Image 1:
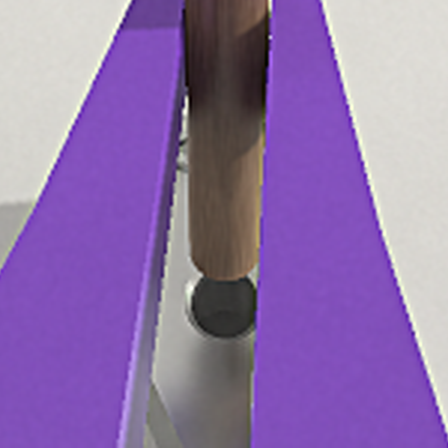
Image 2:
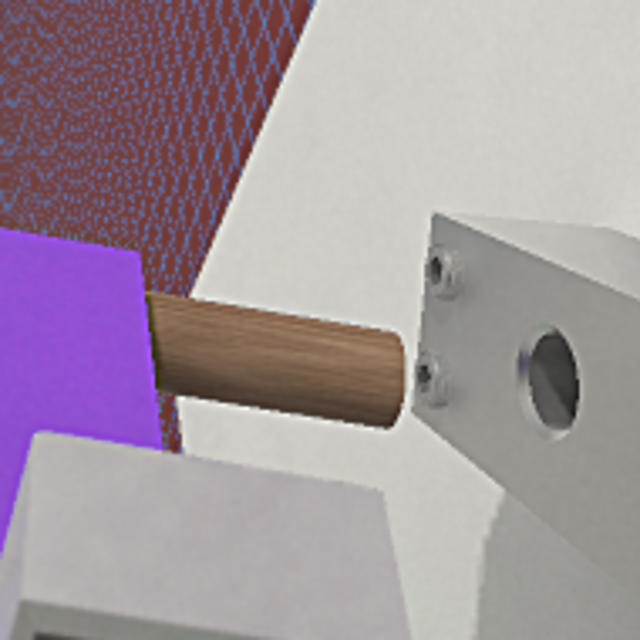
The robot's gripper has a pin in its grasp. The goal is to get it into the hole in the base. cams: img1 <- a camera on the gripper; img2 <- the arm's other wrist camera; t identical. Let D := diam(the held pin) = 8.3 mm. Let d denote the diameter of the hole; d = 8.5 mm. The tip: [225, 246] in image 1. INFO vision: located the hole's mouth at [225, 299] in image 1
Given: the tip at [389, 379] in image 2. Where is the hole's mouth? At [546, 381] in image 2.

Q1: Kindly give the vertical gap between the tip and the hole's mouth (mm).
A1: 15.5
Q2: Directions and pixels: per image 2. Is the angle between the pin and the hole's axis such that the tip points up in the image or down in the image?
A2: Down
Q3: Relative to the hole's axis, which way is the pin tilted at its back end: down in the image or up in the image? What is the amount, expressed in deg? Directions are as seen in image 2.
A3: 5 degrees up
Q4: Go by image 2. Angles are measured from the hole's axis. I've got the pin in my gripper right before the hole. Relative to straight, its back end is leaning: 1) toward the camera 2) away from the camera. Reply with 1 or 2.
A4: 2
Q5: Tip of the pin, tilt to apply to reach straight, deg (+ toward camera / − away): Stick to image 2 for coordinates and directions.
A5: -5°
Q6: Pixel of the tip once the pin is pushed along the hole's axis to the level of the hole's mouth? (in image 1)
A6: [223, 308]
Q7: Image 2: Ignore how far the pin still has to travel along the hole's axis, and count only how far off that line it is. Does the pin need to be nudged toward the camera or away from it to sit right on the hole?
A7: Away from it
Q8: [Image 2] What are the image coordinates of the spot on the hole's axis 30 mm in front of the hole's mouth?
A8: [230, 357]
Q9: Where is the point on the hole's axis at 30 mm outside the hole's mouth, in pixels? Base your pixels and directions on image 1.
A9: [227, 170]
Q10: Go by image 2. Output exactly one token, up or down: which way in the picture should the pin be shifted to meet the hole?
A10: up
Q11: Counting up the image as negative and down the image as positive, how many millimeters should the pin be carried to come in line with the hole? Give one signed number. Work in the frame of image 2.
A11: -0.9 mm
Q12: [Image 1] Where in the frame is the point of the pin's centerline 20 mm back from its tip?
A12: [226, 131]
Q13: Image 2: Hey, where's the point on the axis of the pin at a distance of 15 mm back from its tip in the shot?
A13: [223, 352]
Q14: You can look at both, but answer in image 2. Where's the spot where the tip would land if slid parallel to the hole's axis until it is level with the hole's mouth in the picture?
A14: [550, 391]
